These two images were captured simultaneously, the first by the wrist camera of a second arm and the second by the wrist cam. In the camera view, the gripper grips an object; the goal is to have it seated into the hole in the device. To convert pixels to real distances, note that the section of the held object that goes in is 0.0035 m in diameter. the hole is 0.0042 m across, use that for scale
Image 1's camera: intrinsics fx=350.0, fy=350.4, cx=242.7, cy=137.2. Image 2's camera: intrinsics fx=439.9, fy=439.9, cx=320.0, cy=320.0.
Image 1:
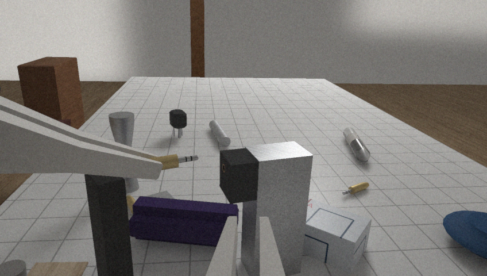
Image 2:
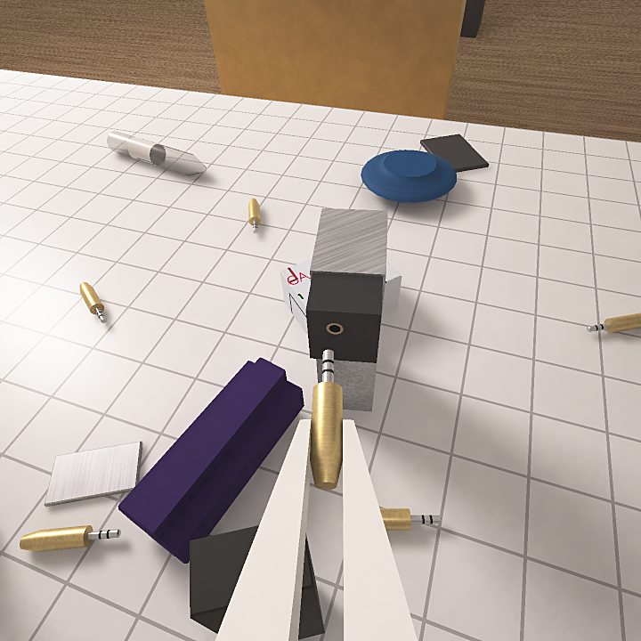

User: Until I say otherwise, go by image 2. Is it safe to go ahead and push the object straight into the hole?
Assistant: No. Tilt the object's tail end 5 degrees left, pivoting on its tip. Shift the object 1.2 mm right and 9.9 mm to the far side. Then guide it straight in.
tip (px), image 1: (197, 157)
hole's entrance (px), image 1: (223, 168)
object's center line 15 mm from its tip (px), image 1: (175, 160)
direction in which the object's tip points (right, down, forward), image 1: [0.91, -0.13, 0.39]
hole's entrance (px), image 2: (334, 328)
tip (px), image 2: (328, 351)
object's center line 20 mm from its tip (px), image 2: (327, 407)
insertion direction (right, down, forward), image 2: [0.12, -0.75, 0.65]
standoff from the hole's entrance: 18.0 mm
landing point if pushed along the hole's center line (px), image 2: (333, 310)
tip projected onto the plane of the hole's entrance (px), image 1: (223, 154)
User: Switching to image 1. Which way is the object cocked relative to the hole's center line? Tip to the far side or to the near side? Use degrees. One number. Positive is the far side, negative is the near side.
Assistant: 4
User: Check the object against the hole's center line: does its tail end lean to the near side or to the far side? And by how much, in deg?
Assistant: 4 degrees to the near side
